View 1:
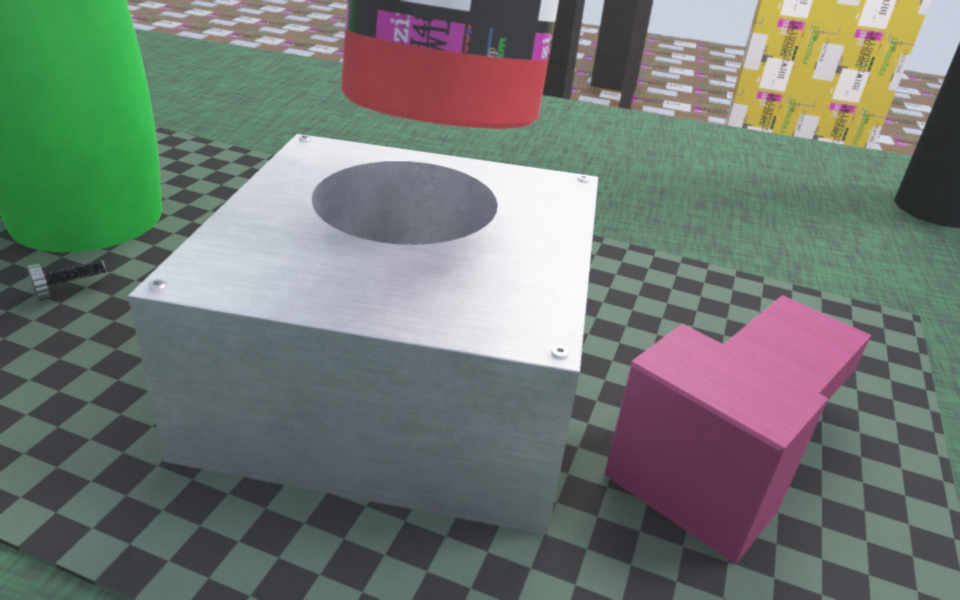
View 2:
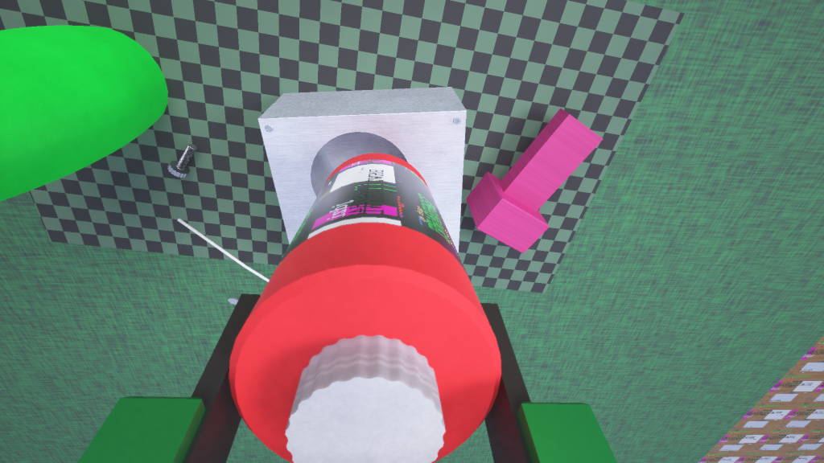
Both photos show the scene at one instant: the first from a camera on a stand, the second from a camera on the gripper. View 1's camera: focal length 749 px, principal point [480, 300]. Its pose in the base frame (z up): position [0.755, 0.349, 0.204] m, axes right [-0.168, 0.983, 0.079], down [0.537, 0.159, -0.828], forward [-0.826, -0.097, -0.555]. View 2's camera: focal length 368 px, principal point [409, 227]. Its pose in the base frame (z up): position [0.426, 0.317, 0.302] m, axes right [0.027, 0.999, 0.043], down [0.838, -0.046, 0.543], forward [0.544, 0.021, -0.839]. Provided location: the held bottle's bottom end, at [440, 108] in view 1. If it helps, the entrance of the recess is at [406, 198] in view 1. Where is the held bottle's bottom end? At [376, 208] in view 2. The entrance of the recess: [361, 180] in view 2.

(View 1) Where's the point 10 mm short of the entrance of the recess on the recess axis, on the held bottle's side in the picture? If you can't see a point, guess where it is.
[406, 171]
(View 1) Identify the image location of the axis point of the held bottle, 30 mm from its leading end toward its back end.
[452, 7]
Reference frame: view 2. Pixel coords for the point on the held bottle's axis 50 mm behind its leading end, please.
[375, 244]
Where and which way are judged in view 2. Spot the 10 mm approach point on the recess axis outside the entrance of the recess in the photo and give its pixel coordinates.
[360, 187]
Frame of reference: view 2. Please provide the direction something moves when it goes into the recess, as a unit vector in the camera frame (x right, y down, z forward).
[-0.04, -0.54, 0.84]
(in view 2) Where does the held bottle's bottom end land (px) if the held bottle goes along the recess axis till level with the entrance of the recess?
[378, 181]
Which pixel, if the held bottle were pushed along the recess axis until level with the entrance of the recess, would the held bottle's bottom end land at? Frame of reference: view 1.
[435, 204]
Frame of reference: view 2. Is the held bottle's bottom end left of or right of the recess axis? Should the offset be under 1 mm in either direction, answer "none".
right
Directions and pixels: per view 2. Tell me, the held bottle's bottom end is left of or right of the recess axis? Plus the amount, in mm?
right, 11 mm
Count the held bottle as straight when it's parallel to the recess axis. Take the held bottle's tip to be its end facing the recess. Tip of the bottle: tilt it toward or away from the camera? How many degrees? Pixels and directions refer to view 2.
Toward, 12°
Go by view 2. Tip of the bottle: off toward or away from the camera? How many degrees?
Away, 12°
